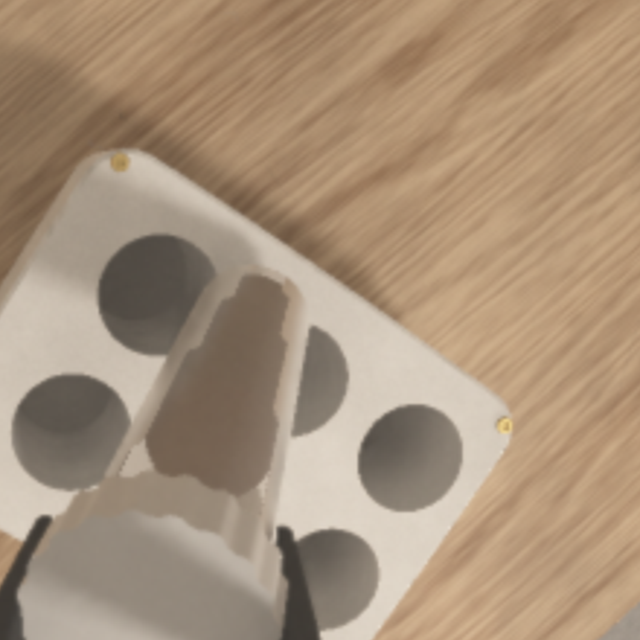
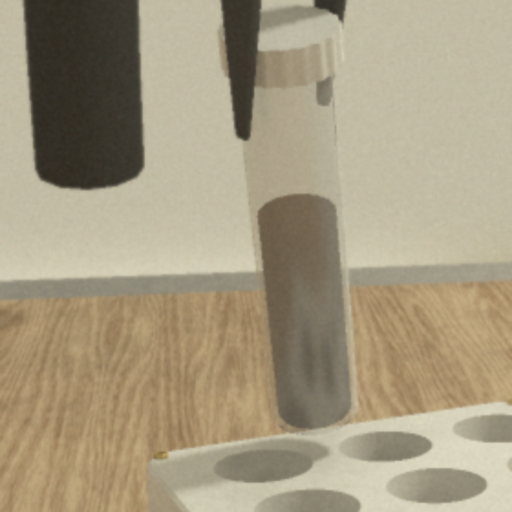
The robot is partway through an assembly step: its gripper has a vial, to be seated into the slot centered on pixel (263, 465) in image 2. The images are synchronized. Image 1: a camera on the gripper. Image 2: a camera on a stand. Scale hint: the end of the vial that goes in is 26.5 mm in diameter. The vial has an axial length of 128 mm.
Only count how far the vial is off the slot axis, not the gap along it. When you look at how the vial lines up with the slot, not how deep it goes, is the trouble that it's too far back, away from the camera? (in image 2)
Yes
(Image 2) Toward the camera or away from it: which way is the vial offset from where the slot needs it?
Away
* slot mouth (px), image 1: (159, 295)
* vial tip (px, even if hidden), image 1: (252, 319)
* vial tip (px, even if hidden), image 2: (315, 411)
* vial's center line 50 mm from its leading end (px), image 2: (302, 274)
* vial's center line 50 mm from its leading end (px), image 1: (225, 397)
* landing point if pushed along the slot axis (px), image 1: (242, 311)
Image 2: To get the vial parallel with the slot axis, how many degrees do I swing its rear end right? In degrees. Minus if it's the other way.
4
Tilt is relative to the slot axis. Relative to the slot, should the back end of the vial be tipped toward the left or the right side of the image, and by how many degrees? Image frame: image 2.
Toward the right side, 4 degrees
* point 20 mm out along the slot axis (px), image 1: (170, 307)
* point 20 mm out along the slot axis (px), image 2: (262, 401)
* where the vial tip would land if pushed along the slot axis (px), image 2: (315, 448)
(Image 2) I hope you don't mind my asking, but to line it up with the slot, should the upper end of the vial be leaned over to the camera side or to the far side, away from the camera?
Far side
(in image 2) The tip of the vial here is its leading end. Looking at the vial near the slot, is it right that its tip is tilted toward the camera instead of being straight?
No
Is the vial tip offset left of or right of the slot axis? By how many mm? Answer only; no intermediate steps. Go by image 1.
right, 20 mm
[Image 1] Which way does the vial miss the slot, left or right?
right
